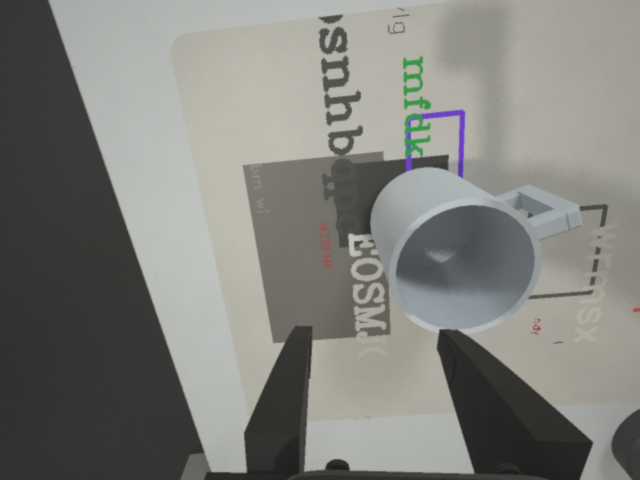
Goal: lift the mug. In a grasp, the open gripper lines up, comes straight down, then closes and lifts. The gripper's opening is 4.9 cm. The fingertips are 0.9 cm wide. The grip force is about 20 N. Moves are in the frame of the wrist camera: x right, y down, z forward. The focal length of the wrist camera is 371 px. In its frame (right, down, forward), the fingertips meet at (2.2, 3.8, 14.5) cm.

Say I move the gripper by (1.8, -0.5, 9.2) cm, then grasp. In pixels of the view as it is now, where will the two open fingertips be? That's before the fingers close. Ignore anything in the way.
(343, 290) and (420, 292)

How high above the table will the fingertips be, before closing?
4.2 cm

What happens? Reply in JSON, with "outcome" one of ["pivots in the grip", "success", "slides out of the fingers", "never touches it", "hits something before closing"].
{"outcome": "hits something before closing"}

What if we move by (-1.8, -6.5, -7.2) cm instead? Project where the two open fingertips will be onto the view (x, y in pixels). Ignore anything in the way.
(213, 101) and (461, 105)

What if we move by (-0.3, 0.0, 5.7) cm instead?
(309, 308) and (399, 310)

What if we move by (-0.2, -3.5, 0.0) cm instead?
(307, 245) and (432, 248)

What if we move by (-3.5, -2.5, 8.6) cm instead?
(259, 259) and (338, 261)

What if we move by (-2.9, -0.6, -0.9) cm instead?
(233, 326) and (366, 329)

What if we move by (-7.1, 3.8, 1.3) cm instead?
(147, 416) and (261, 419)

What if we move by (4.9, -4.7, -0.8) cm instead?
(445, 215) and (578, 218)

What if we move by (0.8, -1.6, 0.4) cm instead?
(331, 293) and (453, 296)
